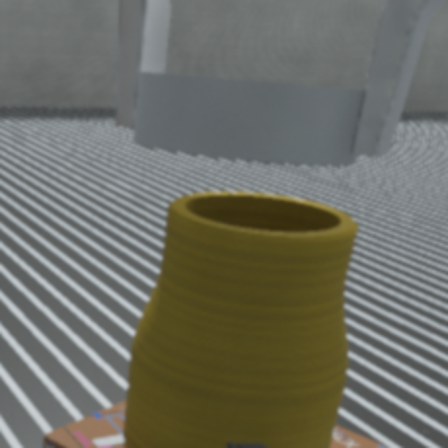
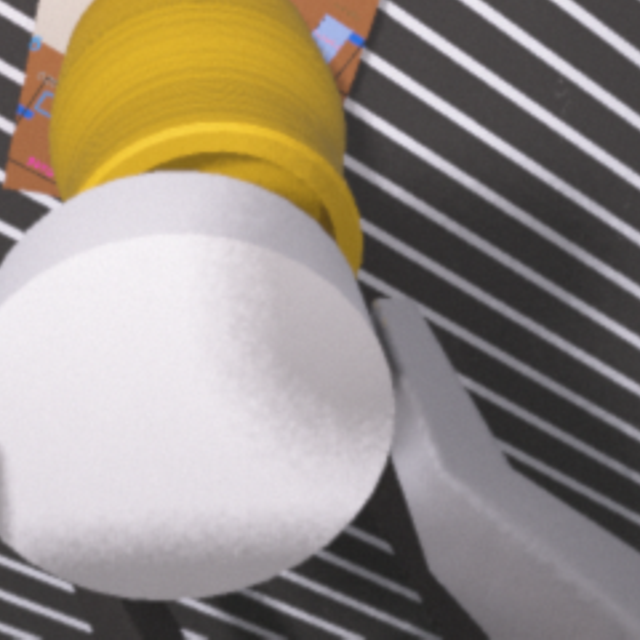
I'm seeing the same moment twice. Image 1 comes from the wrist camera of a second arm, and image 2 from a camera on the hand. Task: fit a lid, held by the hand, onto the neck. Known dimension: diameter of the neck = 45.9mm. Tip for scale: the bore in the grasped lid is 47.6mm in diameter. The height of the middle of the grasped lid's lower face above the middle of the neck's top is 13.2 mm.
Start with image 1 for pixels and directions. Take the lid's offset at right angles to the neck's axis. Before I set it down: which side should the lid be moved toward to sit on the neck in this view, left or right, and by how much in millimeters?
Right, 6.7 millimeters
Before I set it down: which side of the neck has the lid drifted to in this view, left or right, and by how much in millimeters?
Left, 6.7 millimeters
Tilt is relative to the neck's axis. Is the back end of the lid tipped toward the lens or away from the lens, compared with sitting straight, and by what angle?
Away from the lens, 4°
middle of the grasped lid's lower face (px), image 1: [242, 151]
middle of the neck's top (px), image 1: [262, 211]
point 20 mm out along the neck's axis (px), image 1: [277, 122]
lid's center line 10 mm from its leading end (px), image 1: [249, 104]
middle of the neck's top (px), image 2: [213, 262]
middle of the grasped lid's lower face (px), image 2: [175, 344]
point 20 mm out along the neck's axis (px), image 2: [225, 363]
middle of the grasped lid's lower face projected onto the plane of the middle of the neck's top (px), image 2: [172, 279]
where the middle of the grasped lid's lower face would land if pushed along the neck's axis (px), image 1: [234, 209]
